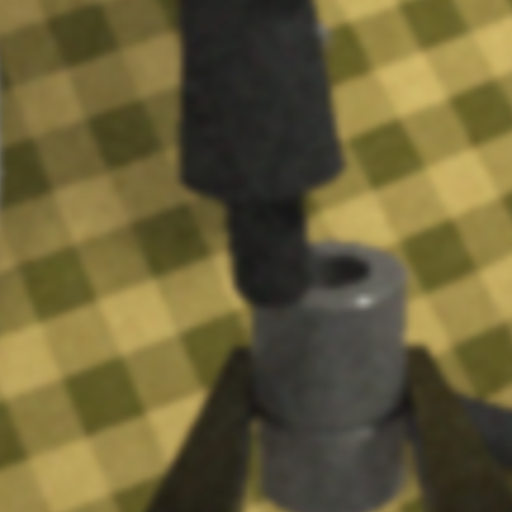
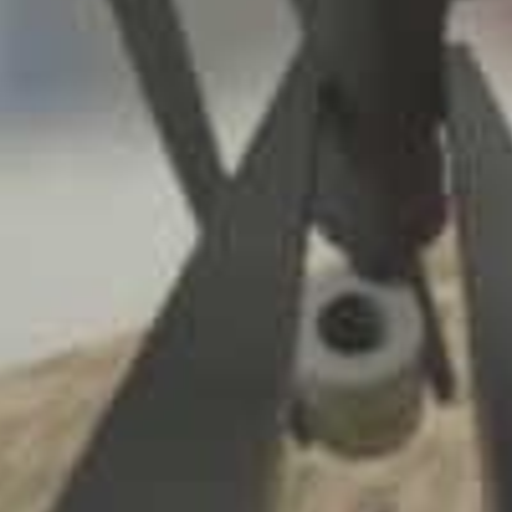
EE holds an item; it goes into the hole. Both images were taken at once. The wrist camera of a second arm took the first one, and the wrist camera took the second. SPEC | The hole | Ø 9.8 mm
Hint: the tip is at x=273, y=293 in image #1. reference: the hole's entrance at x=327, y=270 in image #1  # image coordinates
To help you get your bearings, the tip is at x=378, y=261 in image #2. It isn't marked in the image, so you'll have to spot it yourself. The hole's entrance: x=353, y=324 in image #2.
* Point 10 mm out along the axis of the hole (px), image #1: x=326, y=188
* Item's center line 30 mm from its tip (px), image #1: x=248, y=23
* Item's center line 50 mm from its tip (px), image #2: x=386, y=24
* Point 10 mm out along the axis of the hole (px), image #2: x=350, y=289
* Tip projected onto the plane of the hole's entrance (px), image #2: x=378, y=264
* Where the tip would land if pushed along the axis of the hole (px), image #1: x=273, y=300

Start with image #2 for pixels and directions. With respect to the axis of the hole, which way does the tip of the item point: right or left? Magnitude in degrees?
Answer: Left, 3 degrees

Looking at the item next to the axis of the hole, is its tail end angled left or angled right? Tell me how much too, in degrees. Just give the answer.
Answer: Right, 3 degrees

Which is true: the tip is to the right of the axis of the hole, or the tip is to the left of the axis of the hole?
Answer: Right

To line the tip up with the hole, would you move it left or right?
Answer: Left

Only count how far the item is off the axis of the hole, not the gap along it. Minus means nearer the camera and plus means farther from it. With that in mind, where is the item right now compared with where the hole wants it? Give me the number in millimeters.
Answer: +8.7 mm

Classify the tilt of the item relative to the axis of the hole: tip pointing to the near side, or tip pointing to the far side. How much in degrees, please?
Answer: Near side, 1 degree

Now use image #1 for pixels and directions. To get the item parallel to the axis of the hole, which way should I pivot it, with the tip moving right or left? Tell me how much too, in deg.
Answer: Left, 3 degrees

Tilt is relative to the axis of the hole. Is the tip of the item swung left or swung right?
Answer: It's swung right.

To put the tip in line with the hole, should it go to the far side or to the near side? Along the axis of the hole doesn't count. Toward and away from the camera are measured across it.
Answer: Far side

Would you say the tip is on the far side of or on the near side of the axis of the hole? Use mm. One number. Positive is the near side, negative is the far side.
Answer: 7.4
